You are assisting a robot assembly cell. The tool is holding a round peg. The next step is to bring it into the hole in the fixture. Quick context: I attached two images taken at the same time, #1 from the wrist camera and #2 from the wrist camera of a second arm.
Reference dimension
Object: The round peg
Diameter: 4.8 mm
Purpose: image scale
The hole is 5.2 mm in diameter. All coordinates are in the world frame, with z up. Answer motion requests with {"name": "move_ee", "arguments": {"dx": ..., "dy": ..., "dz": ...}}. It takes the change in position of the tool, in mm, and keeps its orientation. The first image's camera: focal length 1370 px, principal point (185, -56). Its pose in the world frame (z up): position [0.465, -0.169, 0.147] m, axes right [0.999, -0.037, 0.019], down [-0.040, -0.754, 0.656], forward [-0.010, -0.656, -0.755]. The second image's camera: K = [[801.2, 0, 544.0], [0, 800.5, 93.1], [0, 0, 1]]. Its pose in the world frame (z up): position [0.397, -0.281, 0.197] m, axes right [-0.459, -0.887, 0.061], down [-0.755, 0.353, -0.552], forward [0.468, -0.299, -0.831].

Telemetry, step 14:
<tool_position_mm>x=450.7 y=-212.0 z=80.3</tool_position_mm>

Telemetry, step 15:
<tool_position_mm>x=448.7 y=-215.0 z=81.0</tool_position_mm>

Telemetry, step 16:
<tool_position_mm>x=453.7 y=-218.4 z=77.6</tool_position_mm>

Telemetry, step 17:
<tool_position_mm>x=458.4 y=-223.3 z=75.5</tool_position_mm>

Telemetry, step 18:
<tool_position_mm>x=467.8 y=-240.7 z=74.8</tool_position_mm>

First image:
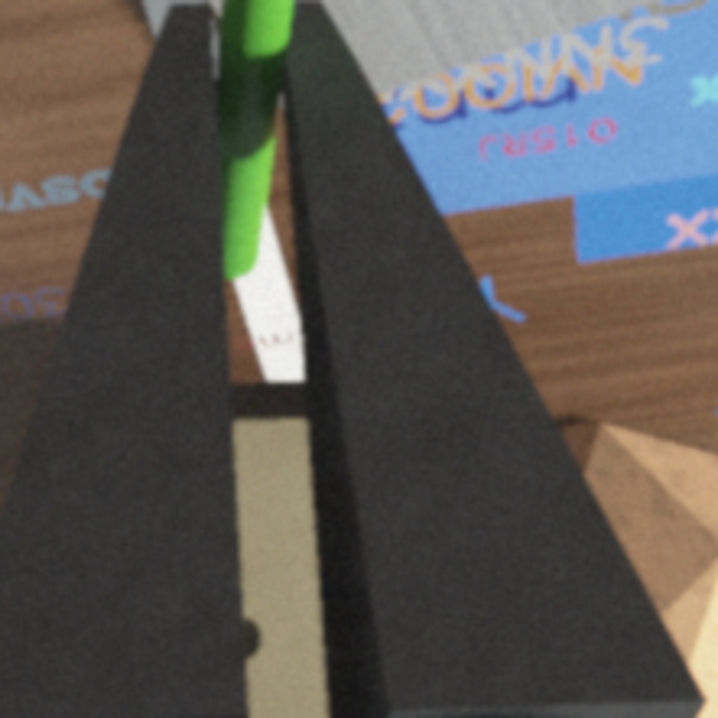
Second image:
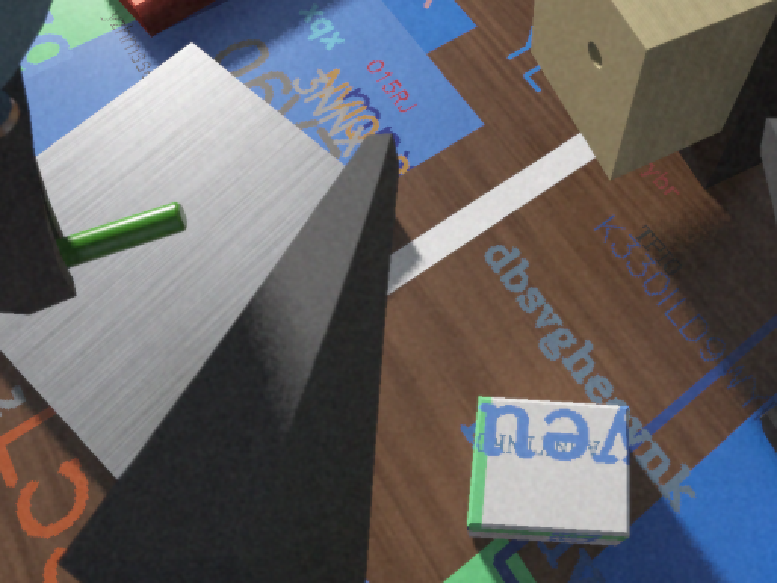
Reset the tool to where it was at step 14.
{"name": "move_ee", "arguments": {"dx": -17.1, "dy": 28.7, "dz": 5.5}}

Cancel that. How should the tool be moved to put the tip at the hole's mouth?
{"name": "move_ee", "arguments": {"dx": 0.1, "dy": -73.4, "dz": -0.1}}
